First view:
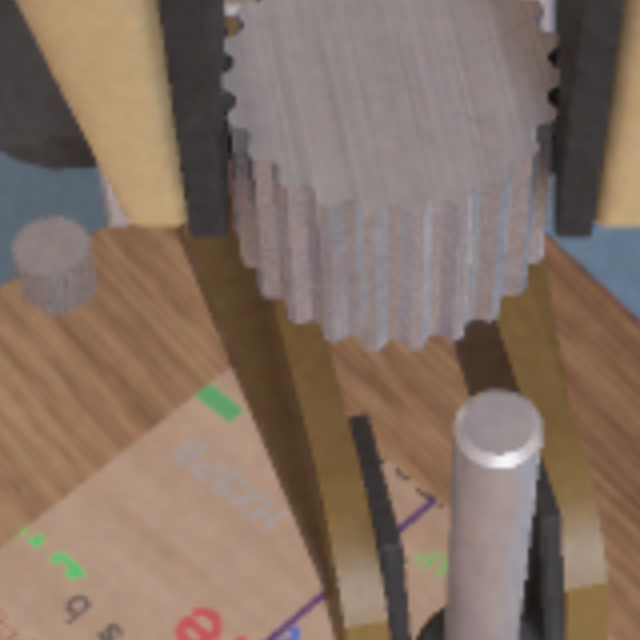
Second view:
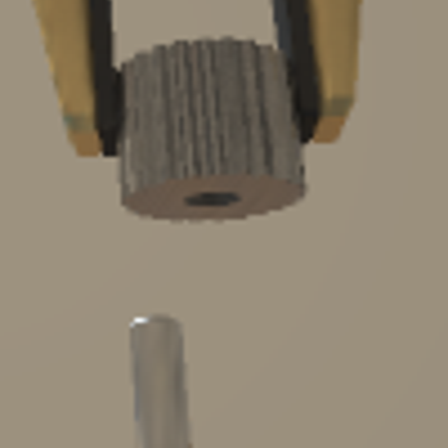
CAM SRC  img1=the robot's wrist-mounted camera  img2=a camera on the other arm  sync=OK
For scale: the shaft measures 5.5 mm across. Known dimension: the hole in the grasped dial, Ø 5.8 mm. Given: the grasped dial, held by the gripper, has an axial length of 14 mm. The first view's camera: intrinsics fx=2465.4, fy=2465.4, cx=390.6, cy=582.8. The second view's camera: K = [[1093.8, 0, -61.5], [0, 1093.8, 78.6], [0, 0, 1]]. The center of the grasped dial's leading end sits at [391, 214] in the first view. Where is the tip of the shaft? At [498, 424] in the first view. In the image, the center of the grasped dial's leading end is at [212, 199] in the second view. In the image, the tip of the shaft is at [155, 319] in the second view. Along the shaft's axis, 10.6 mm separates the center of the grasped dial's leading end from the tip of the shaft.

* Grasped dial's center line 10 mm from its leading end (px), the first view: [391, 115]
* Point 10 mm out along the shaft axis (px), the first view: [505, 342]
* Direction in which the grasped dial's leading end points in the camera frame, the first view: [0.00, 0.41, 0.91]
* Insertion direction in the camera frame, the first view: [0.00, 0.41, 0.91]
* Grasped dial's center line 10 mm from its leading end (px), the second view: [203, 107]
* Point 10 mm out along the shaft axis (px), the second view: [148, 227]
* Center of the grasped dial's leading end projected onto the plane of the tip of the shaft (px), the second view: [222, 303]
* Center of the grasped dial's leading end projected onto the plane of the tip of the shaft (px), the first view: [391, 307]
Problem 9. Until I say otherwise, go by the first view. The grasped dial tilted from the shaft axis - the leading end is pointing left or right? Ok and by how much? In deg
0.0°
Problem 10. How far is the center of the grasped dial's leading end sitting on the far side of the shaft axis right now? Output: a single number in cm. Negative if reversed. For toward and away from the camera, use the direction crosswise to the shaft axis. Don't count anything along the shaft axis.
0.8
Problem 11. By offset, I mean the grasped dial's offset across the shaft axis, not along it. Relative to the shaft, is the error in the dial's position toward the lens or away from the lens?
Away from the lens
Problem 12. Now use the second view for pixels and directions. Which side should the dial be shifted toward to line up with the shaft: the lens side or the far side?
the far side
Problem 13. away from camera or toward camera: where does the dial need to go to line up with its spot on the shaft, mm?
away from camera, 8 mm
